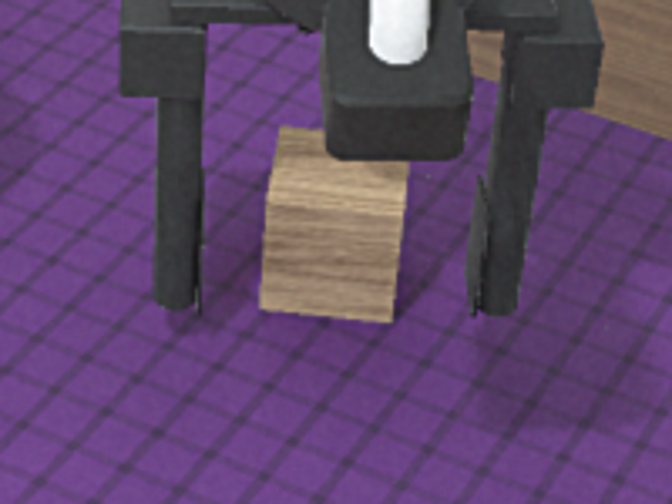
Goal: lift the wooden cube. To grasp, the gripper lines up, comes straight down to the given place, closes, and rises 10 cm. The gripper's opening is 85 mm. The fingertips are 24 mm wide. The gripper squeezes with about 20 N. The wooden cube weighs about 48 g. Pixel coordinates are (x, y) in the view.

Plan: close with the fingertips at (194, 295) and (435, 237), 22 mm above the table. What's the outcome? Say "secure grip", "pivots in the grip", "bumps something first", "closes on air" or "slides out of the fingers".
slides out of the fingers
